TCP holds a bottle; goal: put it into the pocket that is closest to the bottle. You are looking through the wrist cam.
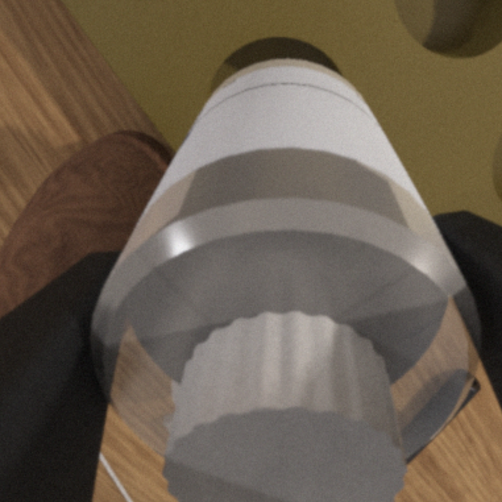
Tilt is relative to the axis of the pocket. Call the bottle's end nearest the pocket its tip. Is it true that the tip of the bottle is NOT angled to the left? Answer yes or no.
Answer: yes

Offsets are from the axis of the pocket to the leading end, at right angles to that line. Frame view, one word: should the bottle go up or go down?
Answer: down

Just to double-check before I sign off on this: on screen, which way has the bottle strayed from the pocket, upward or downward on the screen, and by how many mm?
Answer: Upward, 1 mm
